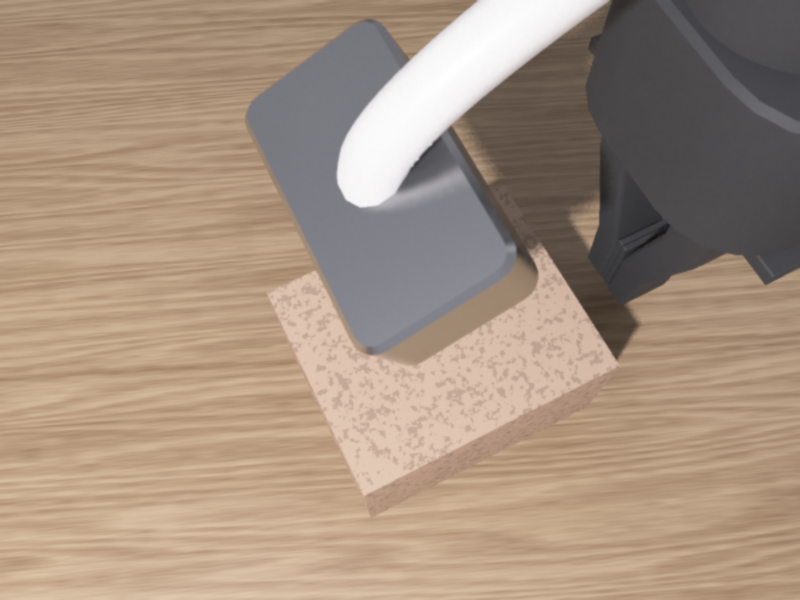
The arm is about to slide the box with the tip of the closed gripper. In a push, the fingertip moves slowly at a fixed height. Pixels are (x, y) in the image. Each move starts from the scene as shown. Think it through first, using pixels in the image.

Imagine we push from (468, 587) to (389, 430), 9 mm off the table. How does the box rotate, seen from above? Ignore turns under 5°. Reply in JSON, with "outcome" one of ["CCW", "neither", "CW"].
Center of mass: (436, 353)
Looking along the push, its line passes 27 mm left of the center of mass.
Pushing on the left turns it clockwise.
Answer: {"outcome": "CW"}

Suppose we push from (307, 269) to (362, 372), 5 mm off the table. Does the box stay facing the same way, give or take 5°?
Center of mass: (436, 353)
Looking along the push, its line passes 26 mm right of the center of mass.
Pushing on the right turns it counterclockwise.
Answer: No

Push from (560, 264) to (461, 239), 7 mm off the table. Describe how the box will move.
Center of mass: (436, 353)
Looking along the push, its line passes 58 mm right of the center of mass.
Pushing on the right turns it counterclockwise.
Answer: It slides, and turns counterclockwise by about 20° (seen from above).

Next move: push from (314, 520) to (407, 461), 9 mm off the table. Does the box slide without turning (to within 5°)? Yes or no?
Center of mass: (436, 353)
Looking along the push, its line passes 25 mm right of the center of mass.
Pushing on the right turns it counterclockwise.
Answer: No

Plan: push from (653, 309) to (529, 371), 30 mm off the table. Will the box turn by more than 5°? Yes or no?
Center of mass: (436, 353)
Looking along the push, its line passes 23 mm left of the center of mass.
Pushing on the left turns it clockwise.
Answer: Yes

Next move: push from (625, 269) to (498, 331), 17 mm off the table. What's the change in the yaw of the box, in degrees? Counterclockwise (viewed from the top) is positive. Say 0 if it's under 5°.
Center of mass: (436, 353)
The line of the push goes through the center of mass.
That leaves almost no lever to turn it.
Answer: 0
